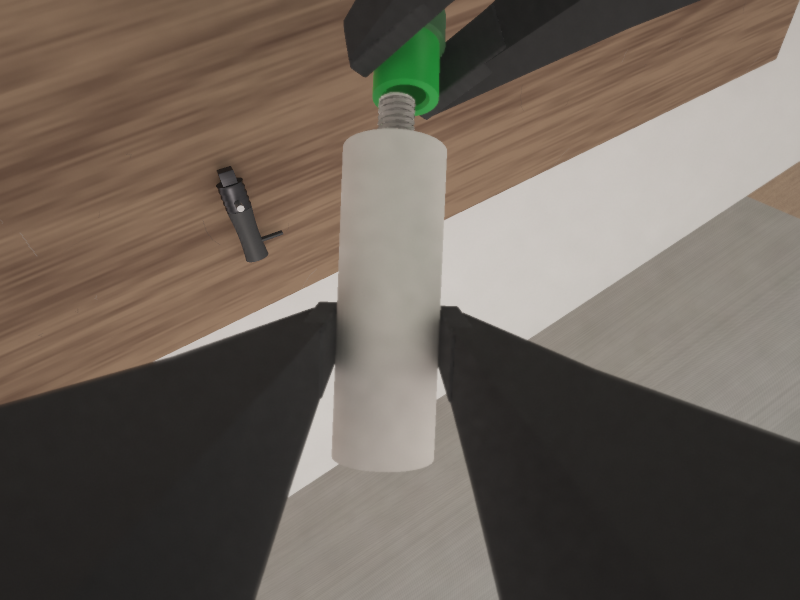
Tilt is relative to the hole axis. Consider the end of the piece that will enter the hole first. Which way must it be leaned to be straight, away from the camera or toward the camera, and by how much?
Away from the camera, 4°
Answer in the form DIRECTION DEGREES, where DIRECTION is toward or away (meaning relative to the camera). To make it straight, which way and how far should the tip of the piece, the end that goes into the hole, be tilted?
away 4
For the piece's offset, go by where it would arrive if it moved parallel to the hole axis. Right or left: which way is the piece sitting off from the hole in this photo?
left
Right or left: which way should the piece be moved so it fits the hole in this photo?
right
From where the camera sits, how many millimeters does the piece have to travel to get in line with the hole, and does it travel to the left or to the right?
2.2 mm, to the right
